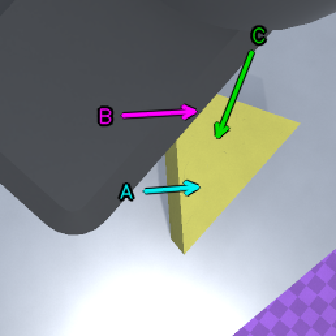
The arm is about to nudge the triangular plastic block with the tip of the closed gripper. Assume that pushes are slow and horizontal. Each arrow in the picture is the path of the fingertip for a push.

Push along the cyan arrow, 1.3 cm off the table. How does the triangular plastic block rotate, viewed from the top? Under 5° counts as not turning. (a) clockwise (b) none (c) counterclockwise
c
